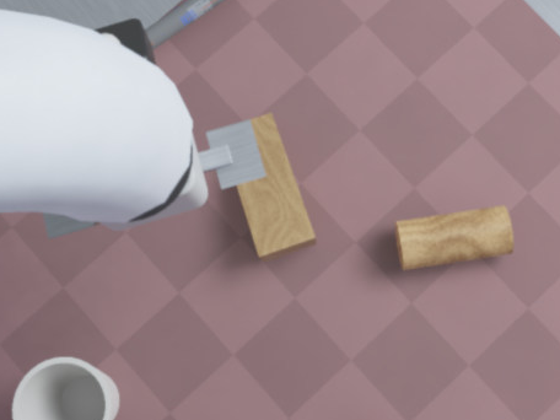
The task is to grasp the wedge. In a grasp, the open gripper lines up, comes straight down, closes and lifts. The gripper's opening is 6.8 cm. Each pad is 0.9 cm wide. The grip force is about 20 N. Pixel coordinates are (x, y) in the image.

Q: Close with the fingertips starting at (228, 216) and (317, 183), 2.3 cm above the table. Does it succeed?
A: Yes.
